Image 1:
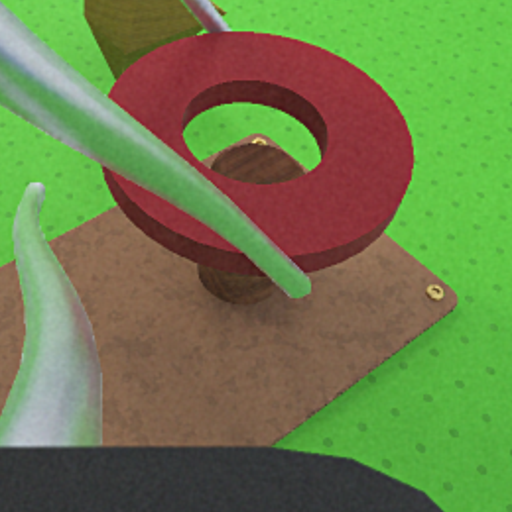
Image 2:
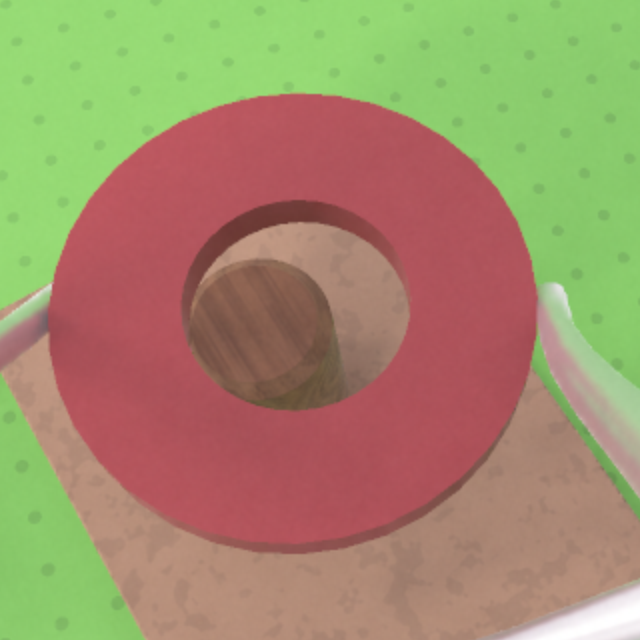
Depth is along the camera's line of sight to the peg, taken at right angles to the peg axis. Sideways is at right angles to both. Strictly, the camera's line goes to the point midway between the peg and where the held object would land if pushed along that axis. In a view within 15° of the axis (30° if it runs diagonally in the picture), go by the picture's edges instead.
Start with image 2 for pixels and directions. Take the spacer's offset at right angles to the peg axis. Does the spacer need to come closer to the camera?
No.
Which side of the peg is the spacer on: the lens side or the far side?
the lens side
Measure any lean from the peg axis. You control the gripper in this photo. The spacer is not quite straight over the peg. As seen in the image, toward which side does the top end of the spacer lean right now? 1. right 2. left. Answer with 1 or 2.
1
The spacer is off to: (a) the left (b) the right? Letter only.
b
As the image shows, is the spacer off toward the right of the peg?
Yes
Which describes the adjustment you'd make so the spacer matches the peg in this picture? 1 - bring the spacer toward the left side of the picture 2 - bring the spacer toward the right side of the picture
1
